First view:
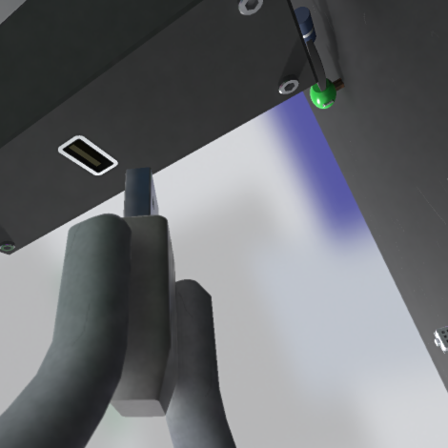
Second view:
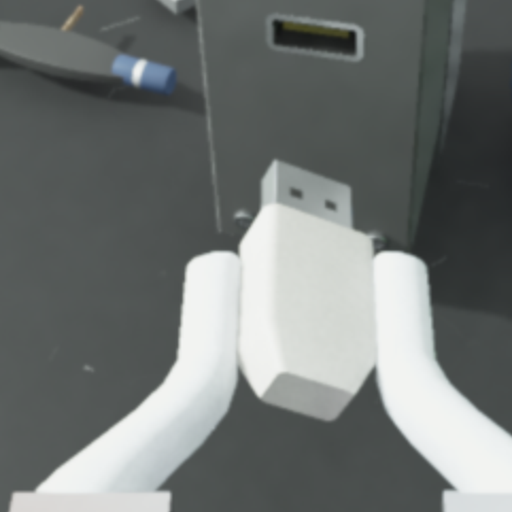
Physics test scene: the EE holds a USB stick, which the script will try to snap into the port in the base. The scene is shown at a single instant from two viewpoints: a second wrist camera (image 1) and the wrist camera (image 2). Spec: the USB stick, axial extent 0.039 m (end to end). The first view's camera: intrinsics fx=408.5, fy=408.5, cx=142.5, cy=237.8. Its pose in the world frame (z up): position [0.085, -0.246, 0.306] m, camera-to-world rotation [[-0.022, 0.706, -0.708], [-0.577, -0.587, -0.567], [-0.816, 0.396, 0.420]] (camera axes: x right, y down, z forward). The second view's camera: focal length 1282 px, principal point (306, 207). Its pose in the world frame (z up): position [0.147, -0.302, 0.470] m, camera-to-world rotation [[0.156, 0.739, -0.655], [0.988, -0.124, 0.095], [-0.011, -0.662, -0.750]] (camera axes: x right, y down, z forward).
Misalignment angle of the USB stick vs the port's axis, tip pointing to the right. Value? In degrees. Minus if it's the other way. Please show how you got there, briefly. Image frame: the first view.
Tip at (143, 189)
30 mm back along its center line: (140, 345)
If it were straight, that would be at (180, 348)
The difference has a component of 39.6 px to the left
At about 6.66 px/mm, that's 39.6 / 6.66 = 5.9 mm
Its back end leans asin(5.9 / 30) = 11° that way, so its tip points to the right
Answer: +11
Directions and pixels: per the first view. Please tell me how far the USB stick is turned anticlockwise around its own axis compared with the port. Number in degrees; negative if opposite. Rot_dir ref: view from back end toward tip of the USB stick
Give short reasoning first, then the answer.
Across its tip, its midline runs from (131, 190) to (155, 188)
Matched to the port, that would run from (133, 194) to (153, 185)
So it's rolled about 26° clockwise
Answer: -26
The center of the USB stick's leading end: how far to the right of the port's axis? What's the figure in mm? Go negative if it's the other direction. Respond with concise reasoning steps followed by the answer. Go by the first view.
Tip at (143, 189), port at (89, 156)
Gap along the axis ≈ 16.9 mm
Pushed straight in, it lands at (127, 122)
Its miss has a component of 44.1 px to the right
Scale that way ≈ 4.66 px/mm
Offset = 44.1 / 4.66 = 9.5 mm
Answer: +9.5
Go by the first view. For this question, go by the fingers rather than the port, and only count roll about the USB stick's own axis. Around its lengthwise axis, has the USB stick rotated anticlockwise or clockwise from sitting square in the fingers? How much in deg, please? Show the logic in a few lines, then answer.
Across its tip, its midline runs from (131, 190) to (155, 188)
Square in the fingers, that would run from (133, 194) to (153, 185)
So it's rolled about 26° clockwise
Answer: 26° clockwise
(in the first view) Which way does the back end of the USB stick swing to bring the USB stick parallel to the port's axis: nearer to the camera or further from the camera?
further
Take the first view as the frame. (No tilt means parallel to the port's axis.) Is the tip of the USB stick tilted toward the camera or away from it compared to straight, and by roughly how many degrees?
Away from the camera, 8°
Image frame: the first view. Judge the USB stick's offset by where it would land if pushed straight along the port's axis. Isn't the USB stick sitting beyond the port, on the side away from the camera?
No
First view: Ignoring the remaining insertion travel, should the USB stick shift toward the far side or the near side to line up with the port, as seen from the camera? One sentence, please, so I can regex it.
It should shift toward the far side.
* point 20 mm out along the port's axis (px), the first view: (102, 234)
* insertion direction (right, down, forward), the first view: [-0.19, -0.87, 0.45]
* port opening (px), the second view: (314, 37)
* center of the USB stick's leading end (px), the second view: (306, 183)
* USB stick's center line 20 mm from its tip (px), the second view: (306, 284)
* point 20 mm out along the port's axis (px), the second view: (282, 134)
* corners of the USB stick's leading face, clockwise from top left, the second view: (275, 158), (351, 186), (337, 206), (262, 180)
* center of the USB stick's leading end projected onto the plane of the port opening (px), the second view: (331, 102)
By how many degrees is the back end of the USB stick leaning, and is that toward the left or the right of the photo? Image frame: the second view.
11°, toward the right.
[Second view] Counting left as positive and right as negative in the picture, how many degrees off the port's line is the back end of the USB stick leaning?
-11°
